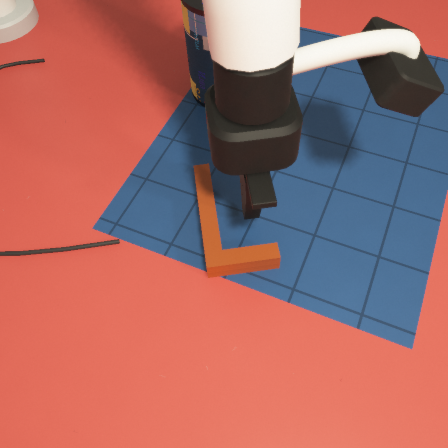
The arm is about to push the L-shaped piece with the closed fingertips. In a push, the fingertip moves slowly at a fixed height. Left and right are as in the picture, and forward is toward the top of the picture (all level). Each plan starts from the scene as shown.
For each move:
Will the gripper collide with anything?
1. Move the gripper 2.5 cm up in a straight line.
No
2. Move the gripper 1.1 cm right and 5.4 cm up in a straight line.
No
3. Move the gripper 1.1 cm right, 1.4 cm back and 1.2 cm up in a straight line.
No
